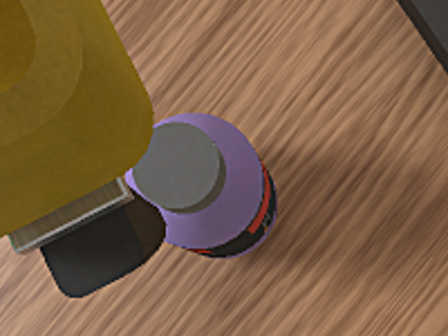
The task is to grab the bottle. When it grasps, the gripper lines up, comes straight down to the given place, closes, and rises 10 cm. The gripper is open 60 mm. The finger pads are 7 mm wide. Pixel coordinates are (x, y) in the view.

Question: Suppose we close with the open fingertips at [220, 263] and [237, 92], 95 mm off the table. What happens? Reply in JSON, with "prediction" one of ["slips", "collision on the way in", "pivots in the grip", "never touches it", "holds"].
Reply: {"prediction": "slips"}
